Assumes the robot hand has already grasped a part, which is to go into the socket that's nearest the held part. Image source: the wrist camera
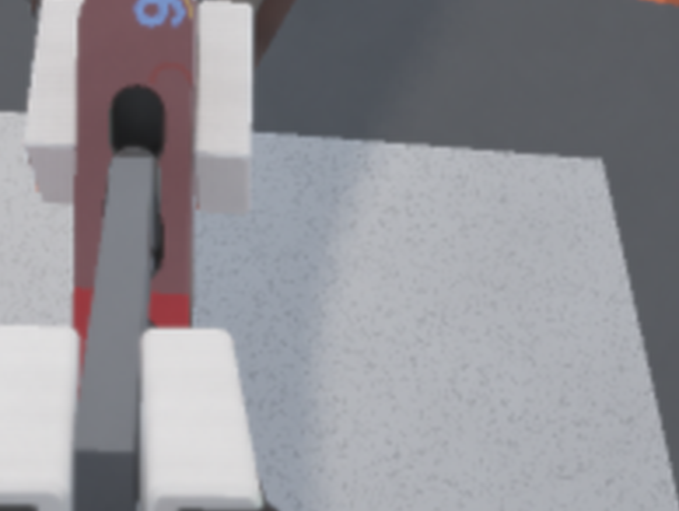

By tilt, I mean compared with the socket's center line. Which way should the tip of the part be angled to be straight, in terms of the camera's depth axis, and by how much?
Away from the camera, 3°
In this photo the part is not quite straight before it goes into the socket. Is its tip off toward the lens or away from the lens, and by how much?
Toward the lens, 3°
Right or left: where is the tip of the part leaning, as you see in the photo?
left
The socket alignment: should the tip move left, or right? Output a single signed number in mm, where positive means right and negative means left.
-1.8
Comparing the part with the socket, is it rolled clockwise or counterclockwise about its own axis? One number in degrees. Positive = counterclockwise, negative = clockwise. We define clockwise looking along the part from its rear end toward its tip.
0
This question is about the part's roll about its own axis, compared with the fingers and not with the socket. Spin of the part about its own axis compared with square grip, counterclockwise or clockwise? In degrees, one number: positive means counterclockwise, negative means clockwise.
0
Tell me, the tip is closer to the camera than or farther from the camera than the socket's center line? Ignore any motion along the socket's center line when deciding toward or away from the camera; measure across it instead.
farther
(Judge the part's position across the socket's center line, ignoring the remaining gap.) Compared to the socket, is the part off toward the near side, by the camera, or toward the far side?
Toward the far side, 4.5 mm.
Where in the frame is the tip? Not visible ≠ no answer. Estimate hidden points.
(134, 185)
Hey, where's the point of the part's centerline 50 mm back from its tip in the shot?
(112, 419)
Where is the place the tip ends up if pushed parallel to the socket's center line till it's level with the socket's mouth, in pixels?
(140, 161)
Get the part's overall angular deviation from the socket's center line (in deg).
5°
